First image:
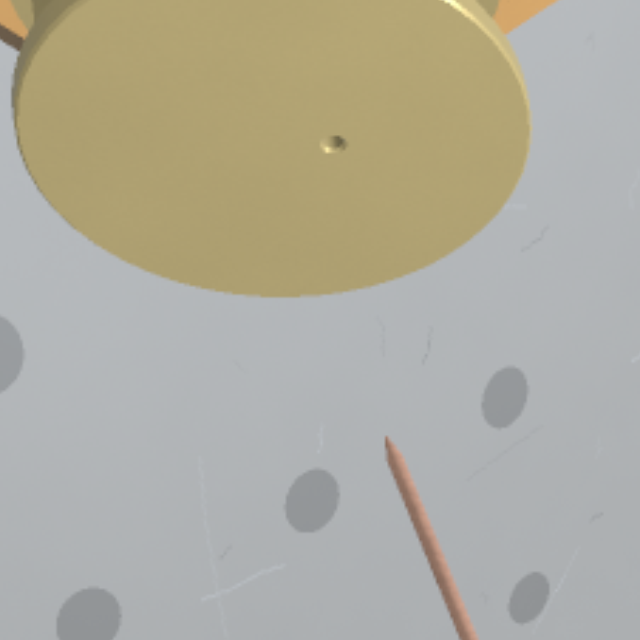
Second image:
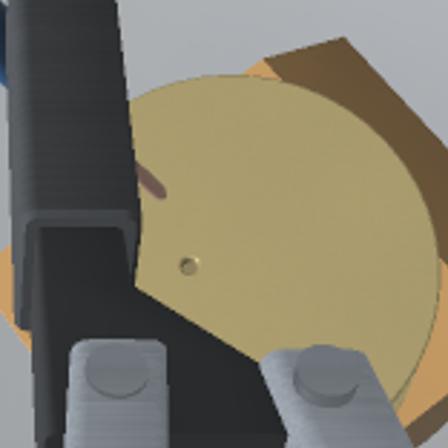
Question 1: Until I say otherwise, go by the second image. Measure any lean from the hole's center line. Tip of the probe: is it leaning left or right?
Right.
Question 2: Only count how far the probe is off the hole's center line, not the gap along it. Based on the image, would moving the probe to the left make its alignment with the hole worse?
Yes
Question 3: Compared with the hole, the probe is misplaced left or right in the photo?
Left
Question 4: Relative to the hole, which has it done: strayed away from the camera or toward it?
toward
